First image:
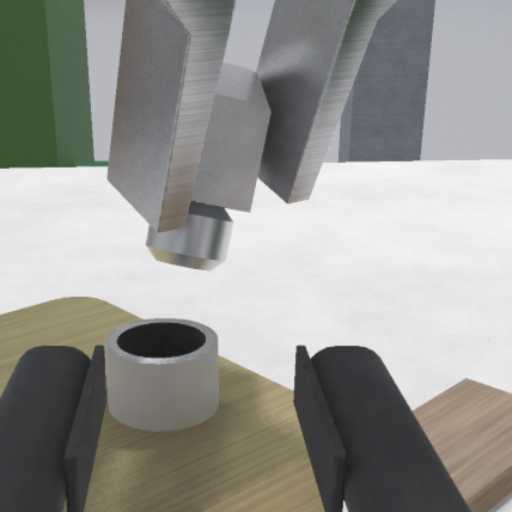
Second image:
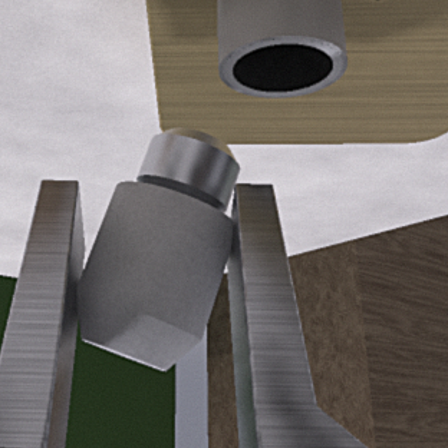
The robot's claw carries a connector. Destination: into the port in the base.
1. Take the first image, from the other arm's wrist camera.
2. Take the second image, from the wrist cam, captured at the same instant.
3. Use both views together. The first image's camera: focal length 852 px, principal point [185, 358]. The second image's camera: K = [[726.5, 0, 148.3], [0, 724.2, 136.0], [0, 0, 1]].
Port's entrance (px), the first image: [161, 339]
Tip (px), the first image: [183, 265]
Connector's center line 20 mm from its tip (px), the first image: [200, 174]
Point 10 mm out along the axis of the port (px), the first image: [159, 294]
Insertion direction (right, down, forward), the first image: [0.02, 0.91, 0.42]
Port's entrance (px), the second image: [282, 69]
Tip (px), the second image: [199, 142]
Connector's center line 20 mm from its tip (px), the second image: [165, 237]
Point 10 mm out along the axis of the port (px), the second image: [285, 117]
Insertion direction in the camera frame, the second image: [0.02, -0.91, 0.41]
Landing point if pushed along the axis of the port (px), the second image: [199, 98]
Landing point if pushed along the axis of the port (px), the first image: [184, 306]
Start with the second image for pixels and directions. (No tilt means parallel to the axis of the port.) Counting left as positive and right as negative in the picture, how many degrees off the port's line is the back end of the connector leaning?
19.2°
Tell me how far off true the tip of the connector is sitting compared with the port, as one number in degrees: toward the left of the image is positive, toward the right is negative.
-19.2°
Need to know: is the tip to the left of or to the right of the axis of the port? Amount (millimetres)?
16.0 mm left
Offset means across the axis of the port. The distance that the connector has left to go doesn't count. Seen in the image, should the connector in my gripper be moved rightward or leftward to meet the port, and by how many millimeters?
Rightward, 16.0 mm
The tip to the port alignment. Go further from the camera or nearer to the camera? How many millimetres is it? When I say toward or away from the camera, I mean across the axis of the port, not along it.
10.3 mm nearer
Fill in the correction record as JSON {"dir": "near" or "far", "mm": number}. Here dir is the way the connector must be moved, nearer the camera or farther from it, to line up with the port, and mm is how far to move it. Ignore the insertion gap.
{"dir": "near", "mm": 10.3}
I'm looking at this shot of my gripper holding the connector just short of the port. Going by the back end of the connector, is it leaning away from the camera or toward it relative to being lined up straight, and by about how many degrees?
Away from the camera, 2.6°
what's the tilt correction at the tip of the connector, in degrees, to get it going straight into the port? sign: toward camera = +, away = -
-2.6°
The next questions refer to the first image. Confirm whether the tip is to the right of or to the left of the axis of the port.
Right
